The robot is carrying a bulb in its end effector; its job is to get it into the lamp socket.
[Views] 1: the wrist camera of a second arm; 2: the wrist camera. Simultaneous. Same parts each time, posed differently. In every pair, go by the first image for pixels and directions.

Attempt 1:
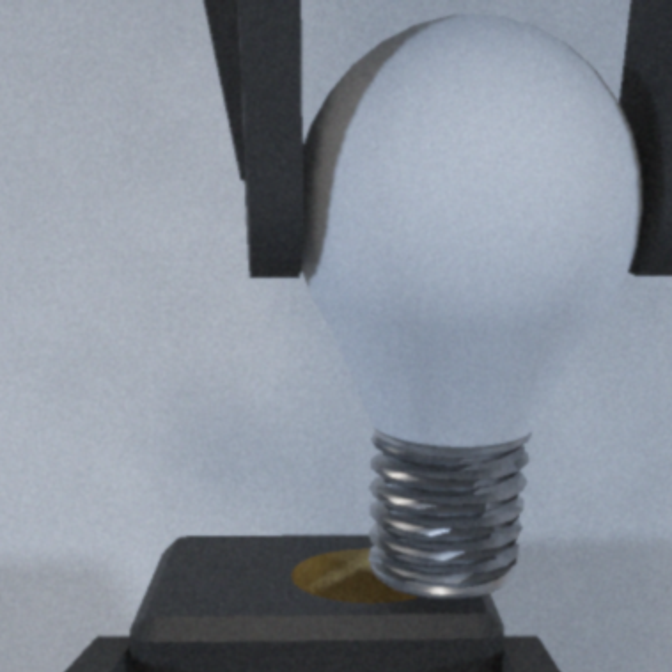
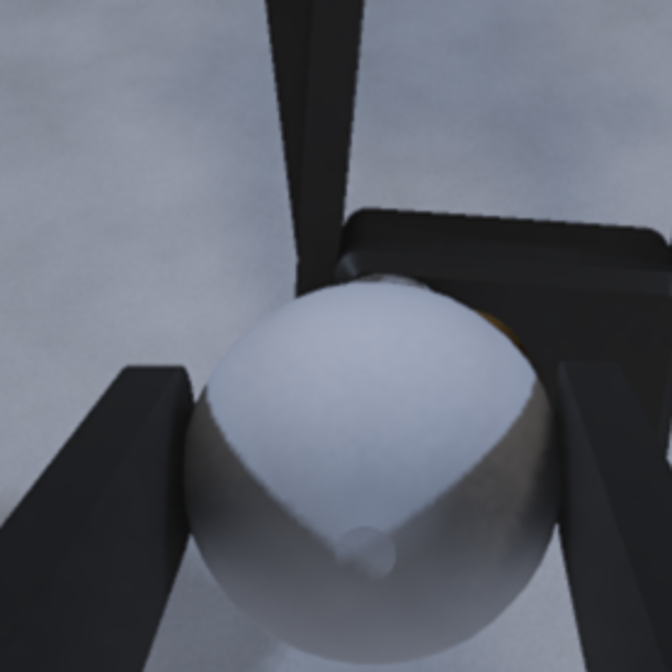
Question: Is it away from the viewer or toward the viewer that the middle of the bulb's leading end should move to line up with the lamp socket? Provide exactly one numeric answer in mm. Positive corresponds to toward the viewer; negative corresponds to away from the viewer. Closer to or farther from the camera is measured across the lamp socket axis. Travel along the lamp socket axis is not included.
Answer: -4.4
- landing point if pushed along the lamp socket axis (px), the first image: (441, 589)
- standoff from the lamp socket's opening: 2.5 mm

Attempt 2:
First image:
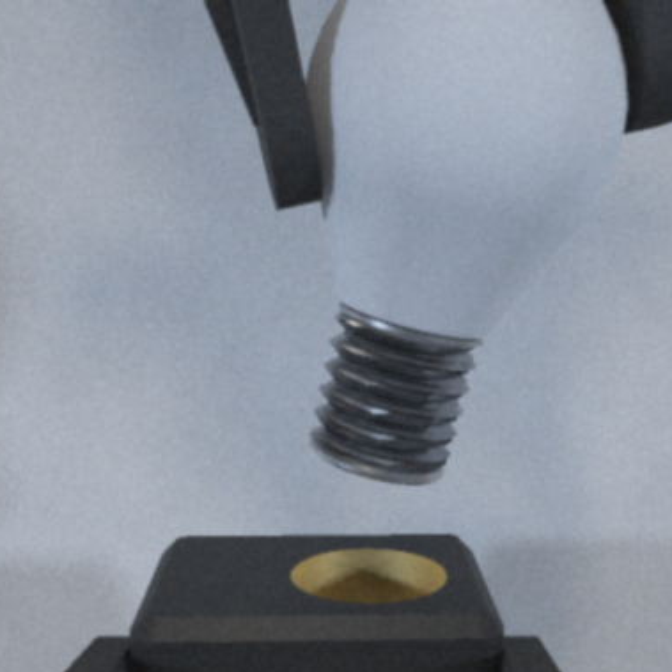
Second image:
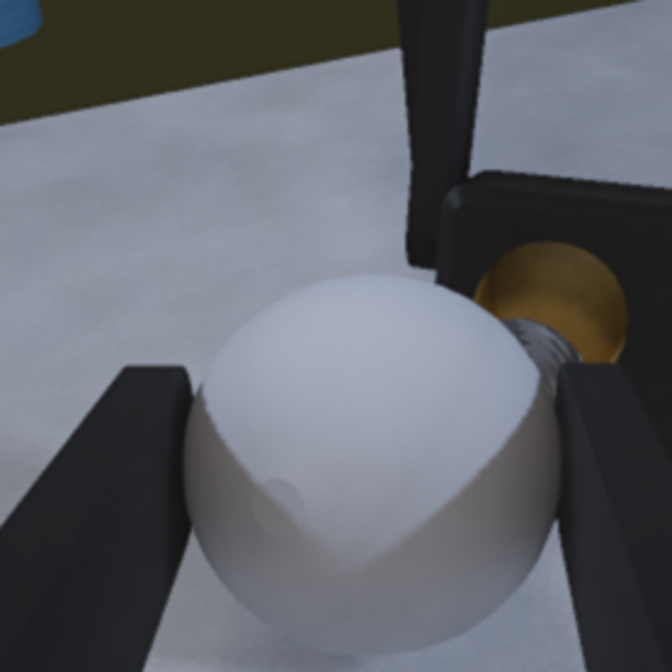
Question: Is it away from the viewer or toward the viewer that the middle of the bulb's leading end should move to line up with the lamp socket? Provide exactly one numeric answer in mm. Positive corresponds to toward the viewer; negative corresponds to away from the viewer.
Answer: +5.8
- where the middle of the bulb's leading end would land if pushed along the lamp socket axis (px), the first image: (374, 558)
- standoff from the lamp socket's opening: 12.2 mm

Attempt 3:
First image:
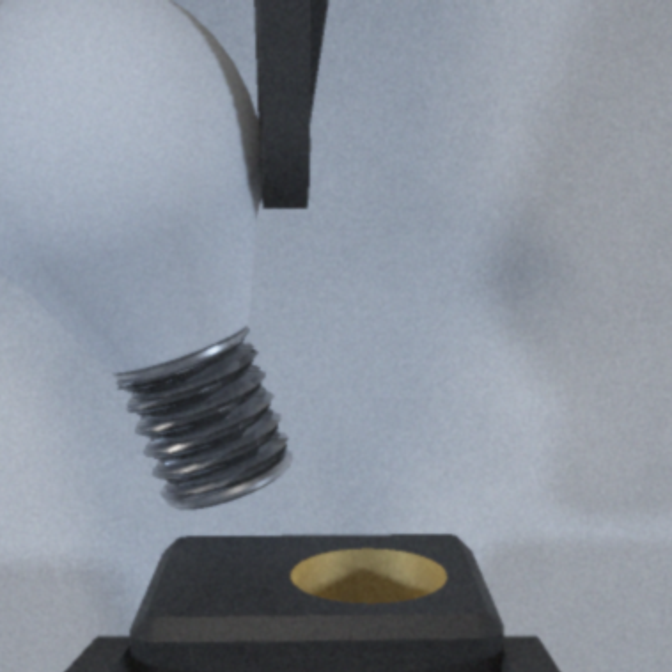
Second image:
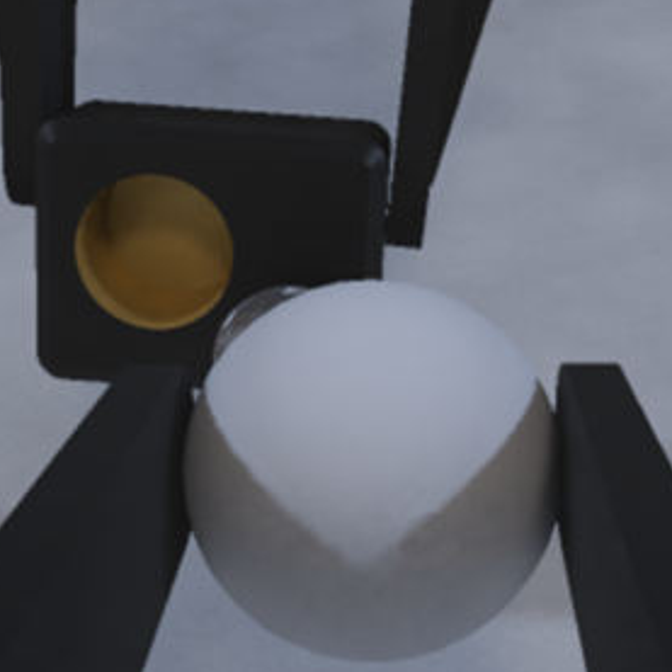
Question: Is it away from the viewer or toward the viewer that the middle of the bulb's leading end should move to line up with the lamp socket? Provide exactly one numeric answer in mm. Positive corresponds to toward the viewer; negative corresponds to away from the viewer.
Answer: +8.8
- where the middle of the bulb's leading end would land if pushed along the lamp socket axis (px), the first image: (233, 552)
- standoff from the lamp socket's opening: 9.0 mm

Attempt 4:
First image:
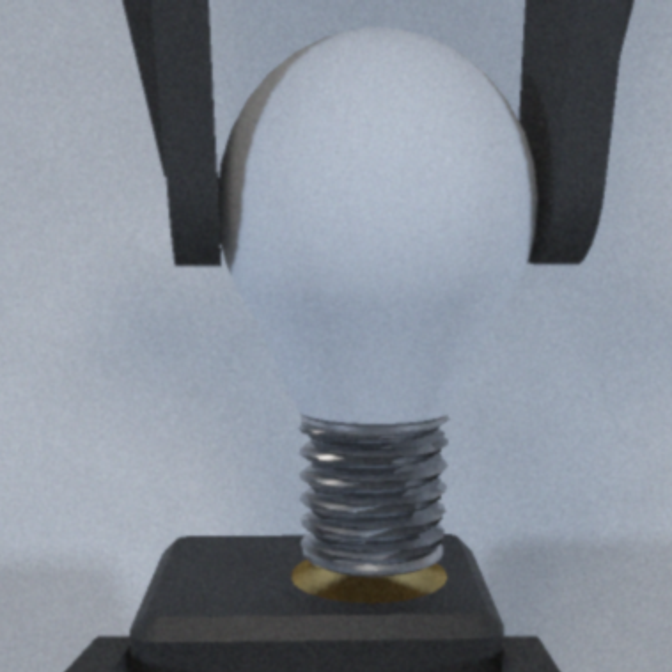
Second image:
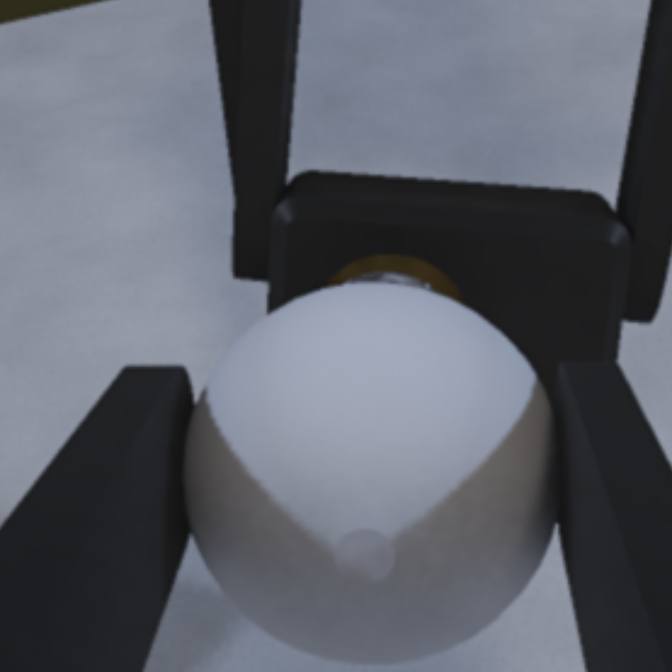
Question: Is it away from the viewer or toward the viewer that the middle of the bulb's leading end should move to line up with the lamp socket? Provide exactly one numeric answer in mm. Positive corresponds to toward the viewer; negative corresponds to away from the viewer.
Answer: +0.3
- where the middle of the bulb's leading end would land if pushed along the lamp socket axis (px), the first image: (372, 573)
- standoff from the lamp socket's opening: 2.4 mm

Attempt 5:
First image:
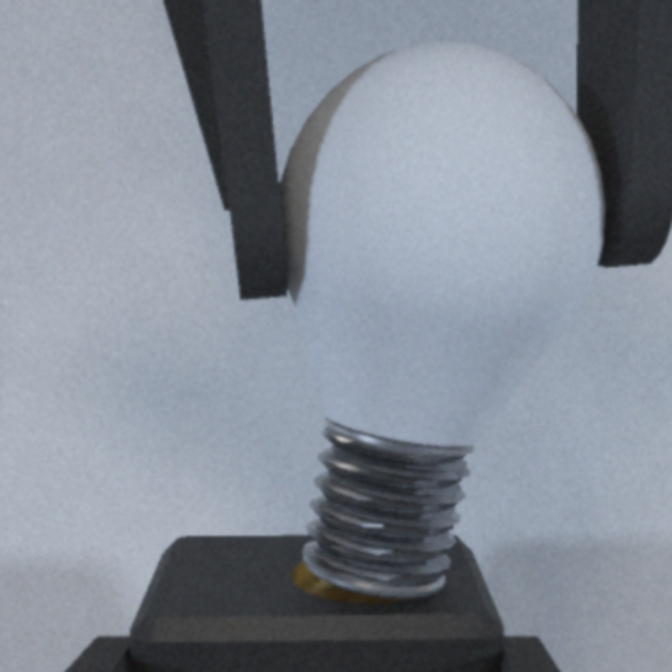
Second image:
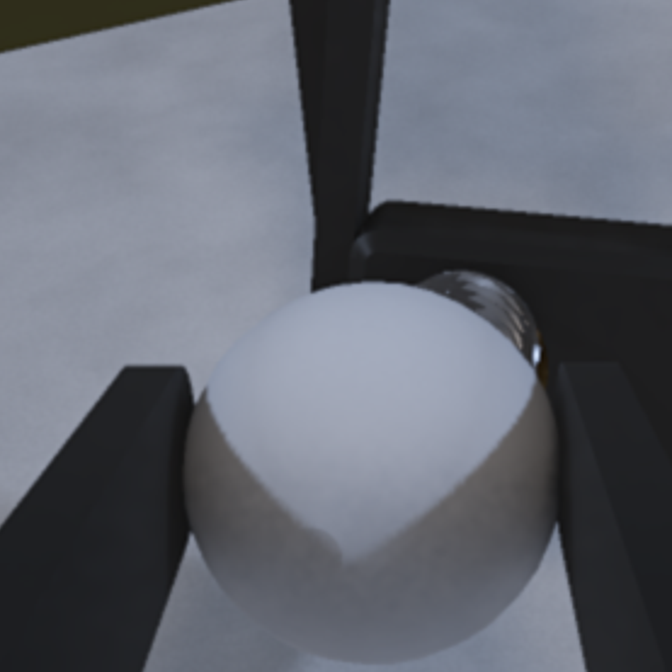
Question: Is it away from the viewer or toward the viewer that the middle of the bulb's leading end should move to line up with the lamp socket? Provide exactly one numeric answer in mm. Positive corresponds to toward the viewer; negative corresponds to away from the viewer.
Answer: -3.7
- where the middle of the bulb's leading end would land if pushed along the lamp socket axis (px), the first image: (373, 585)
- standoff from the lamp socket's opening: 1.5 mm

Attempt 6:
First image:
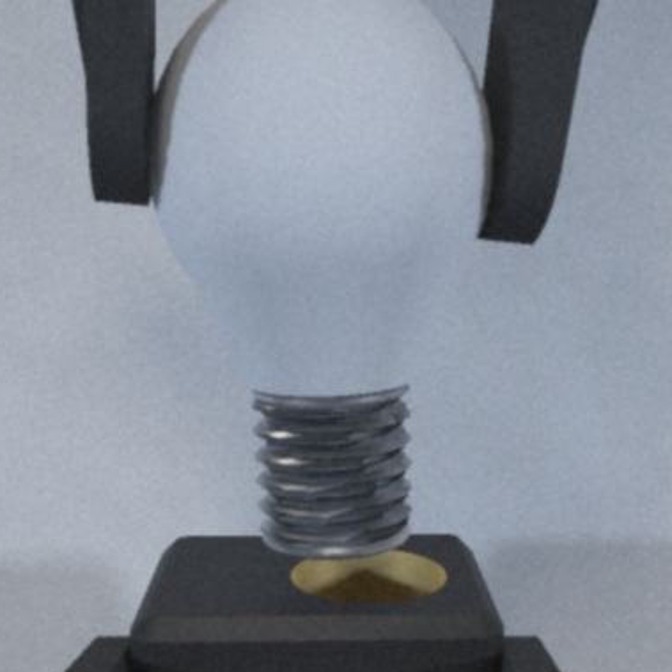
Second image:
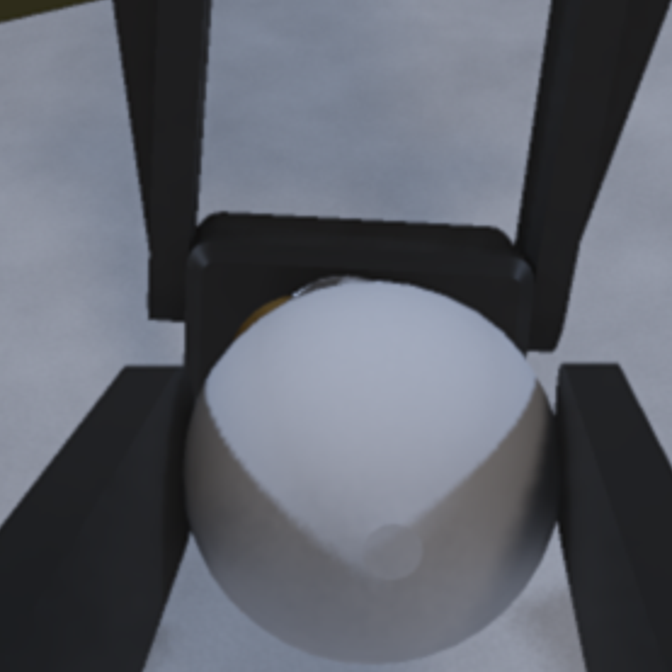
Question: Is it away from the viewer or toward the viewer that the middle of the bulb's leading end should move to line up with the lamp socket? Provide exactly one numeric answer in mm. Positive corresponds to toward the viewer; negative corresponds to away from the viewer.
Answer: -5.3
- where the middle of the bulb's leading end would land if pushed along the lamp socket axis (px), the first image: (336, 590)
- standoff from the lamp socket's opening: 6.4 mm
